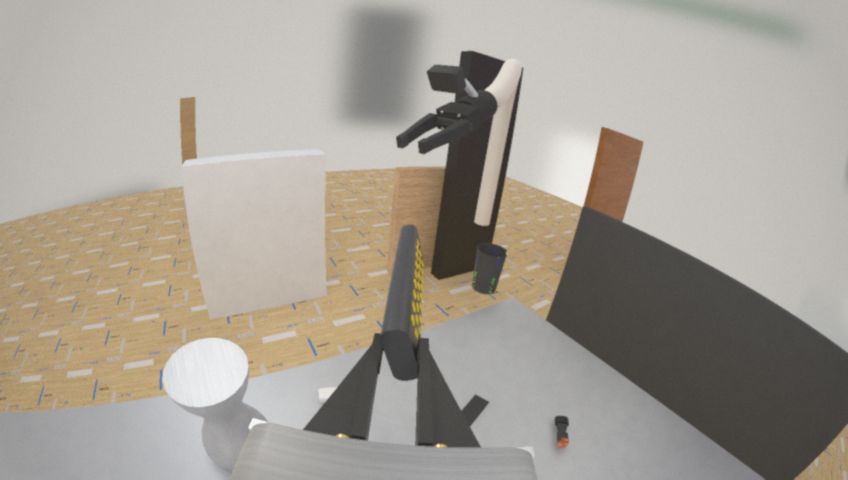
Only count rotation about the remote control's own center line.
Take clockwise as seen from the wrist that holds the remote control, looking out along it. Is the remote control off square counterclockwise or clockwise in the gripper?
Counterclockwise

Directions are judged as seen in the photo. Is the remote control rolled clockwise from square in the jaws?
No

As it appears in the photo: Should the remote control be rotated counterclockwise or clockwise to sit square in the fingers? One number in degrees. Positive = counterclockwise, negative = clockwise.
-16.5

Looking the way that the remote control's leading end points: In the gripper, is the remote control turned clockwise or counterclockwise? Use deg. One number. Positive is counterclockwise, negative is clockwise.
16.5

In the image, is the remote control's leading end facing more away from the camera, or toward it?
Away
